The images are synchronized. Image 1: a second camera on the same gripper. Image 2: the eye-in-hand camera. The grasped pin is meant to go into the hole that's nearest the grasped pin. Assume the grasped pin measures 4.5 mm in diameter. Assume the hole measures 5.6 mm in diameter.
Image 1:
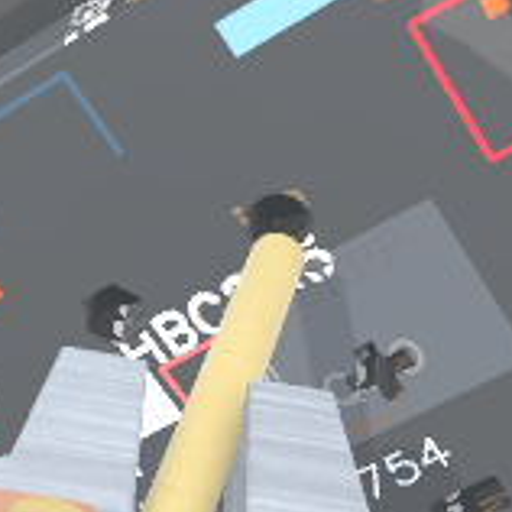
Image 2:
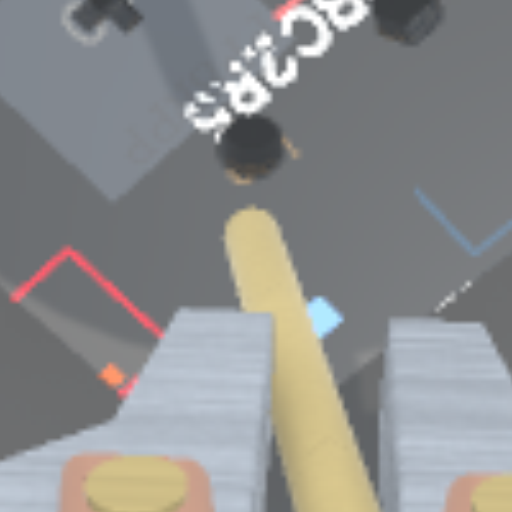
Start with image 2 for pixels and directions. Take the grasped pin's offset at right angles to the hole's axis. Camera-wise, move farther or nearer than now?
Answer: Nearer
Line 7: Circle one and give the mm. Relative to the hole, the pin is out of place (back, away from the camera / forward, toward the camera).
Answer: Back, away from the camera, 3.1 mm
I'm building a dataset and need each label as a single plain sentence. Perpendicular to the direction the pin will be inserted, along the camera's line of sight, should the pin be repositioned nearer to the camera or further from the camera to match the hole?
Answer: It should be repositioned nearer to the camera.
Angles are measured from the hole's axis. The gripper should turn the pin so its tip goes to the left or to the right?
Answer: So the tip goes to the right.
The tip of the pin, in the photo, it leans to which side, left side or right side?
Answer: left
